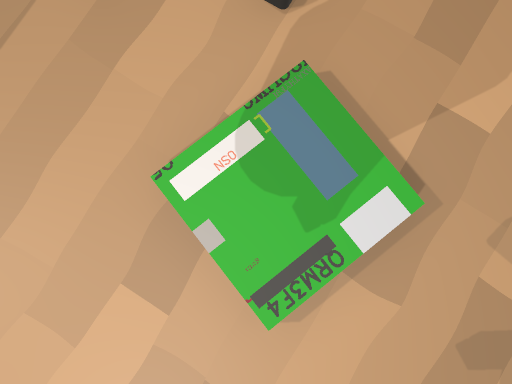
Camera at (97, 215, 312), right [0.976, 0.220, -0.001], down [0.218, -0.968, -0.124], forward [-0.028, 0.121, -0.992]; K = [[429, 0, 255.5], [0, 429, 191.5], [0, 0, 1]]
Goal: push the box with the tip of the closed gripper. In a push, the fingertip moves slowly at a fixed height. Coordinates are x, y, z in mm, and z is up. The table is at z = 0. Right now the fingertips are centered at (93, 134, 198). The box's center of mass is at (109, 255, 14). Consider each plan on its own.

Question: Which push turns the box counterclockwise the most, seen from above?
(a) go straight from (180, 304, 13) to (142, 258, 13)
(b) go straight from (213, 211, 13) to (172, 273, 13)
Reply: (b)

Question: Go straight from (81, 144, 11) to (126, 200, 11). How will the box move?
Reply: It slides, and turns counterclockwise by about 15° (seen from above).
